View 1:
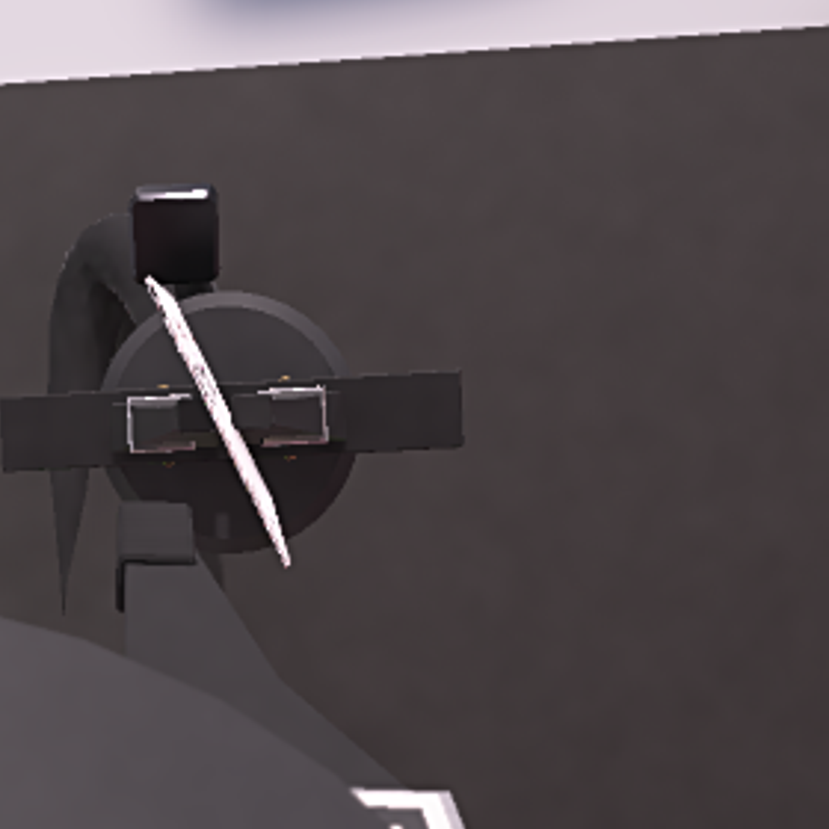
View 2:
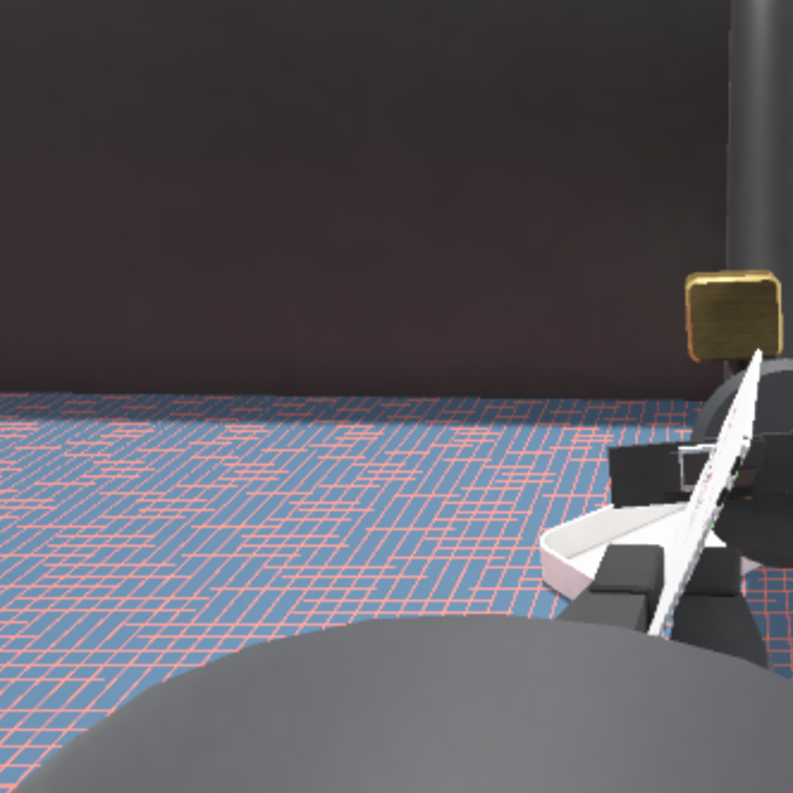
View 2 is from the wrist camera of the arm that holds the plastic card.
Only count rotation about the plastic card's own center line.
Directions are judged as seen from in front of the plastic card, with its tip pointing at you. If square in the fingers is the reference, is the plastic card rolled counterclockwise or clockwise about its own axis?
counterclockwise
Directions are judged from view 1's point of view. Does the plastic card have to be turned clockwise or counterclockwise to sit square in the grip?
clockwise
